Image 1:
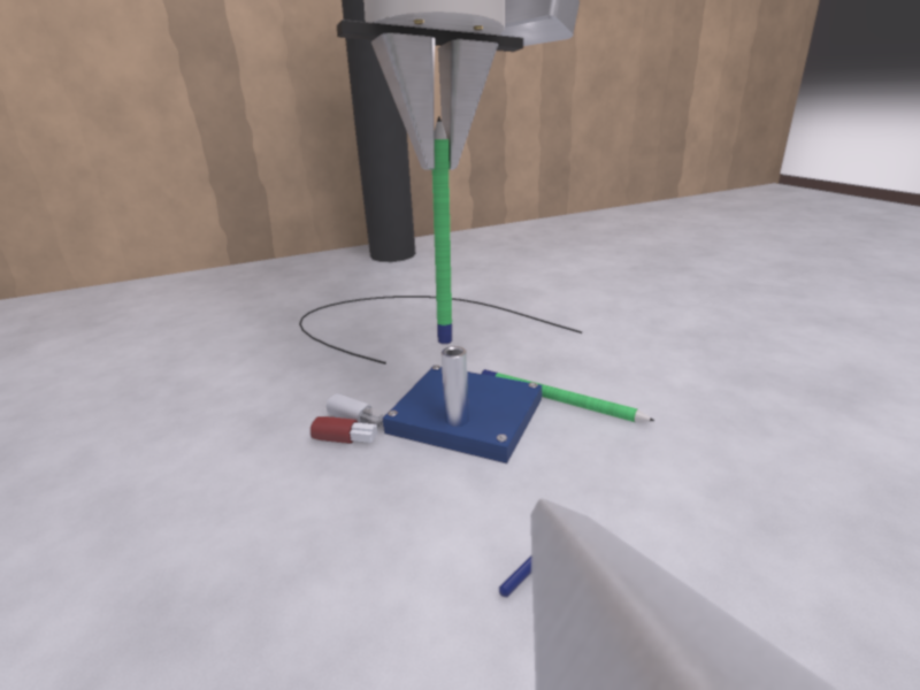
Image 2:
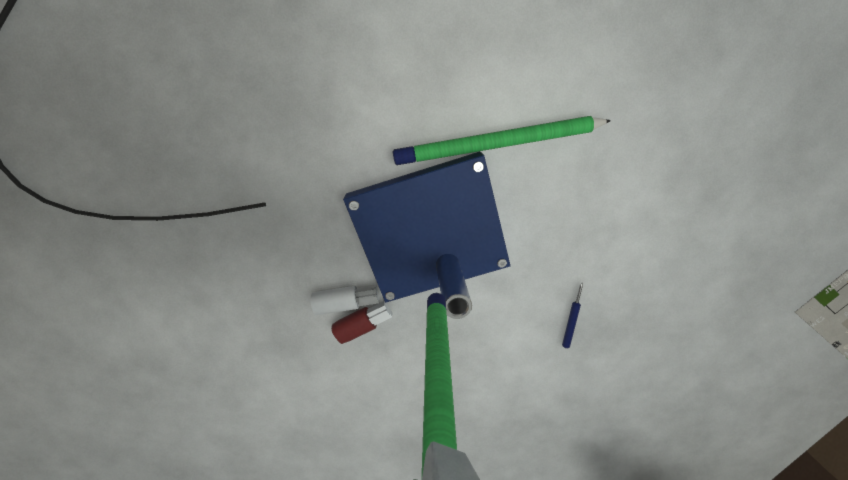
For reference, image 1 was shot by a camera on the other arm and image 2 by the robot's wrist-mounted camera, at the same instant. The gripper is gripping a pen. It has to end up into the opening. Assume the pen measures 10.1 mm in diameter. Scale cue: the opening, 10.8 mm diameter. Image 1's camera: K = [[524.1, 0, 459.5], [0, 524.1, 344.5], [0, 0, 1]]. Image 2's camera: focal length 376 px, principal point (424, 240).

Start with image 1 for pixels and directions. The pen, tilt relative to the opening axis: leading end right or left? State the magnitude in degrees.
2° left
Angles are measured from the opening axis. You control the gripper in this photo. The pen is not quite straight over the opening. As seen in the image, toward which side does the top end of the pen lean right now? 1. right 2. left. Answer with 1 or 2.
1
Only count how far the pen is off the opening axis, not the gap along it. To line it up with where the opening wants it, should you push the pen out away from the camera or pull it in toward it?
Pull in
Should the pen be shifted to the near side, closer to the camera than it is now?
Yes
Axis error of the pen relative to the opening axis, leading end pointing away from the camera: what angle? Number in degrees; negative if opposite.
-8
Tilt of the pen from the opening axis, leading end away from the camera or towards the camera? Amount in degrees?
8° towards
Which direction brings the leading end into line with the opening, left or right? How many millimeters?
5.2 mm right
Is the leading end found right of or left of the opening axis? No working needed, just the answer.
Left
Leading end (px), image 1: (445, 342)
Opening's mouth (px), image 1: (453, 351)
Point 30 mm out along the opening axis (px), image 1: (451, 307)
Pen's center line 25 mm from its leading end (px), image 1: (444, 305)
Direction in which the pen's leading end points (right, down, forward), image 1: [0.02, 0.95, 0.32]
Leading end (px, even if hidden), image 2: (436, 300)
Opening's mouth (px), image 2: (457, 307)
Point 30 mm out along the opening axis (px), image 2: (466, 341)
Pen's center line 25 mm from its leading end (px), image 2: (436, 322)
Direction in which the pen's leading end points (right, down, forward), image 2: [0.02, -0.28, 0.96]
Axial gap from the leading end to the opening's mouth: 0.7 mm
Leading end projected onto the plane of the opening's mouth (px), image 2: (436, 299)
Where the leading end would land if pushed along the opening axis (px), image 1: (445, 343)
